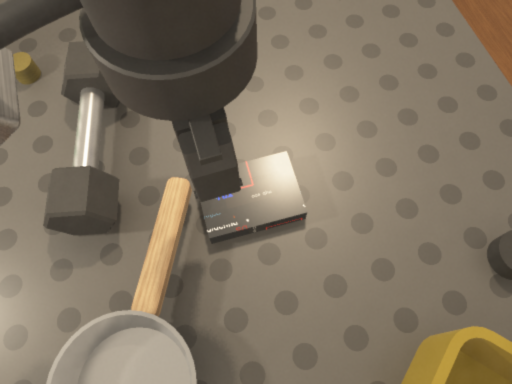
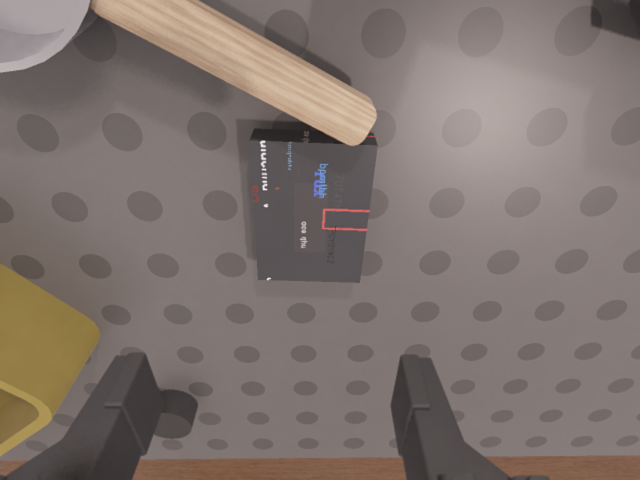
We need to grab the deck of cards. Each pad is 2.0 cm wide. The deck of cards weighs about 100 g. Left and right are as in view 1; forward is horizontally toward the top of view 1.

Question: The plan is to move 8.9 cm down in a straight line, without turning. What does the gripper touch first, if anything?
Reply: Nothing
